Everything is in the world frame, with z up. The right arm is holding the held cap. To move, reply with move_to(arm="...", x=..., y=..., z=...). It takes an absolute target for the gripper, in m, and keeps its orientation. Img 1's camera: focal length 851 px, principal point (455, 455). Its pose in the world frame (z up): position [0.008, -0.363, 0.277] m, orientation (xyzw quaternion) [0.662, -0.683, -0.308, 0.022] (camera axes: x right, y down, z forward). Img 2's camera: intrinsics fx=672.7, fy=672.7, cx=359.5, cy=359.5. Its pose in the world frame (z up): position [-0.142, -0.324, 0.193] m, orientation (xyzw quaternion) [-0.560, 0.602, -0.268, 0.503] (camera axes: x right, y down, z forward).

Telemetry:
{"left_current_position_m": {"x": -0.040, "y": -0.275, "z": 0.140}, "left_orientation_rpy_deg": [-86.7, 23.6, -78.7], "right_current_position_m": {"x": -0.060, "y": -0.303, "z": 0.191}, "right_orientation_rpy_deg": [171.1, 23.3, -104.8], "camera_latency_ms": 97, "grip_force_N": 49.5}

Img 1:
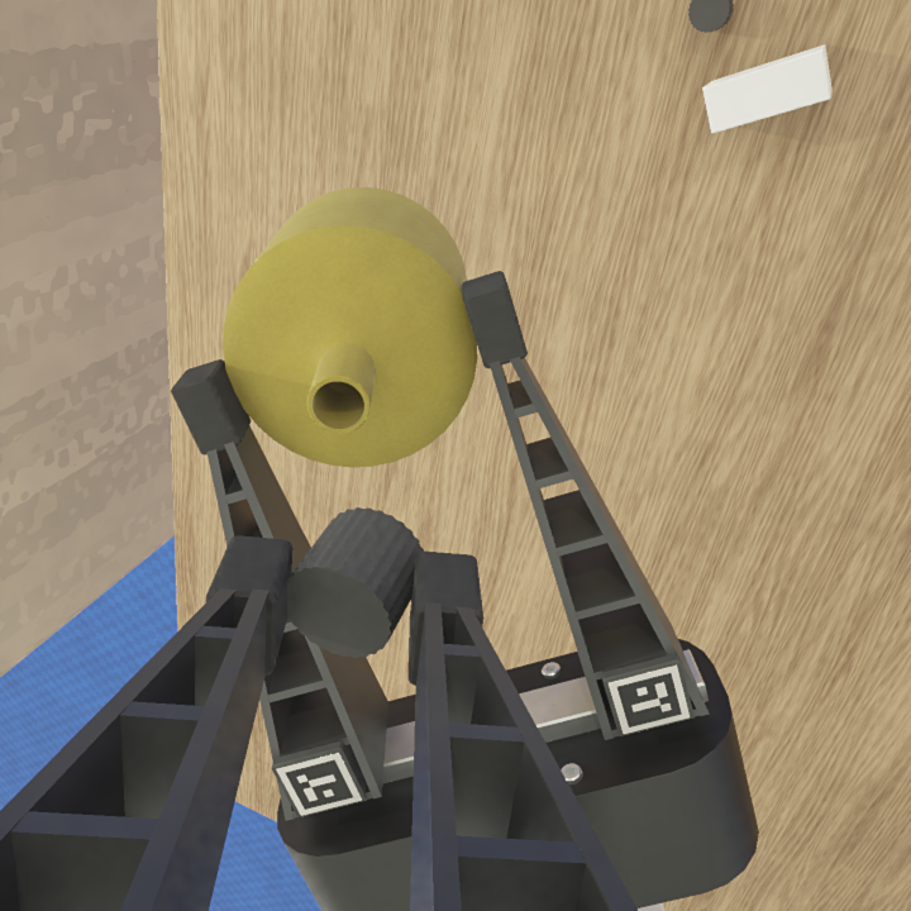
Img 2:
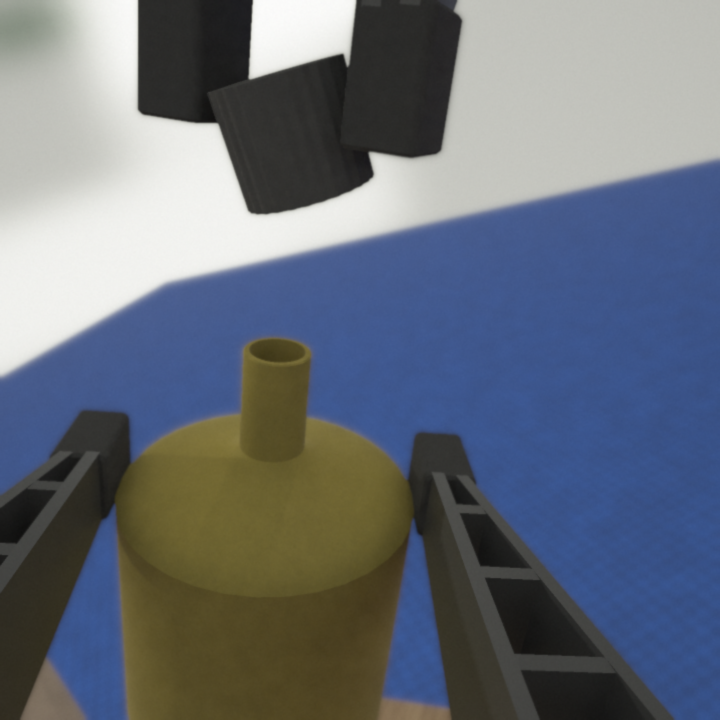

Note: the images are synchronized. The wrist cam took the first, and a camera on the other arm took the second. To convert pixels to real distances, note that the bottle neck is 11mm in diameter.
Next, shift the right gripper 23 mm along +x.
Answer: move_to(arm="right", x=-0.037, y=-0.303, z=0.191)
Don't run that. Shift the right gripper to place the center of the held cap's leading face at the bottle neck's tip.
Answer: move_to(arm="right", x=-0.047, y=-0.286, z=0.168)
